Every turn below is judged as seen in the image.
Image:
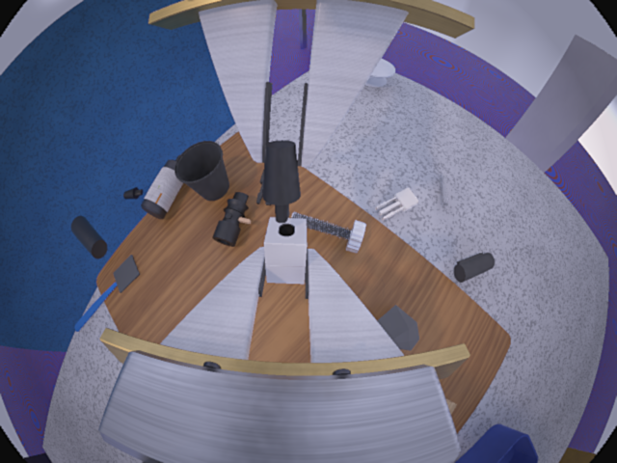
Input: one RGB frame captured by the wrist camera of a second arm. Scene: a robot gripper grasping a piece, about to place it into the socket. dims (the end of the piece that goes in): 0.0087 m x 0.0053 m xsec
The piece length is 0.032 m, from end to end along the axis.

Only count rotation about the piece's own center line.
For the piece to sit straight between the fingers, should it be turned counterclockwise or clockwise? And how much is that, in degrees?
Clockwise, 0.6 degrees
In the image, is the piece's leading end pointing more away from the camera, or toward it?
Away
